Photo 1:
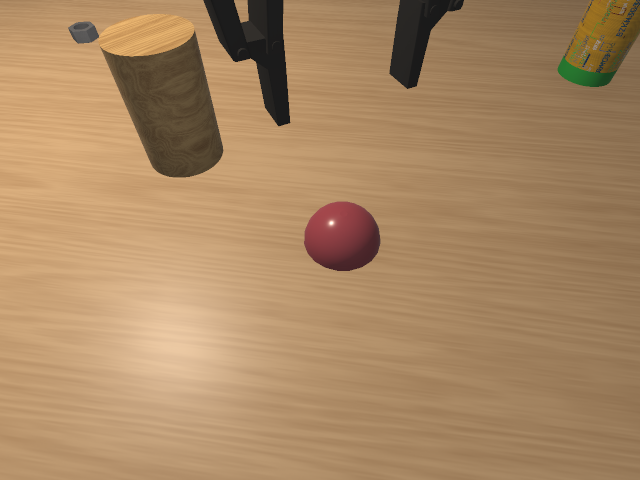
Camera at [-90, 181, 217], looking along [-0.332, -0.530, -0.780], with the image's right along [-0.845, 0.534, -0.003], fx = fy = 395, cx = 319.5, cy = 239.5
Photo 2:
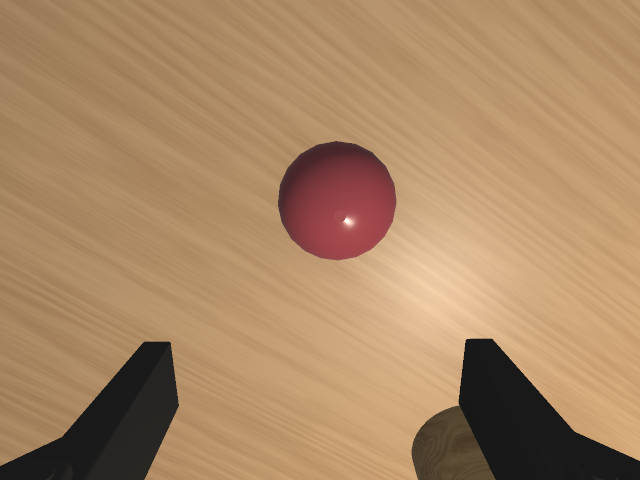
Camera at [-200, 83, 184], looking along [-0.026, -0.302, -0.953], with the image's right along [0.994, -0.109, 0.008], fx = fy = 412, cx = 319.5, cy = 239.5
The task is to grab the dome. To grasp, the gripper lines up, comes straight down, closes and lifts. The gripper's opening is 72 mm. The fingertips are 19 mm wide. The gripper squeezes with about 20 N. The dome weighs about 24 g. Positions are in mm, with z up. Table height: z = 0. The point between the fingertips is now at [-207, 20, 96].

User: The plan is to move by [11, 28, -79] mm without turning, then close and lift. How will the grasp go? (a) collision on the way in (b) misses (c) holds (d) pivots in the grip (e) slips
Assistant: e

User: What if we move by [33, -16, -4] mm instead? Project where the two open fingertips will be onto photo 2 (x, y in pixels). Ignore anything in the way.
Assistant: [312, 404] and [578, 401]

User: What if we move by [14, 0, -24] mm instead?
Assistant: [245, 322] and [481, 320]

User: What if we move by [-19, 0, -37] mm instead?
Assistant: [154, 311] and [367, 309]

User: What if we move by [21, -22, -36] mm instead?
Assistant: [282, 359] and [489, 357]

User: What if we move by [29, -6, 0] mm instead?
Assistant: [291, 384] and [574, 382]

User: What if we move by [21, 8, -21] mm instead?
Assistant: [264, 300] and [510, 297]
